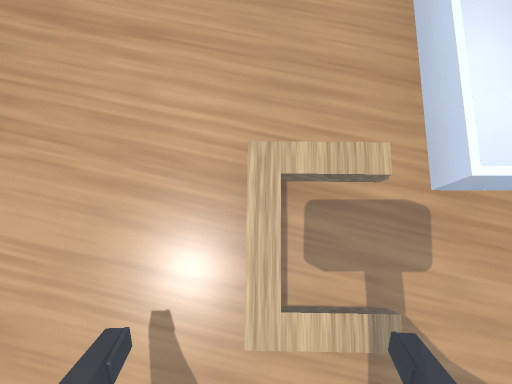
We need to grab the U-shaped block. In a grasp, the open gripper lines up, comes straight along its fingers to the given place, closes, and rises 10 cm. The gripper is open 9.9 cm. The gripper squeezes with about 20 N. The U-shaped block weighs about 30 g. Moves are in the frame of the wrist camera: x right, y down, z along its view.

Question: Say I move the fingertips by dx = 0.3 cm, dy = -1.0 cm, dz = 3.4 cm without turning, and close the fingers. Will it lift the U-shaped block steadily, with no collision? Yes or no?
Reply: No

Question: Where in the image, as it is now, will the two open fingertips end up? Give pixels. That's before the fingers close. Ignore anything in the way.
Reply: (164, 285) and (366, 288)
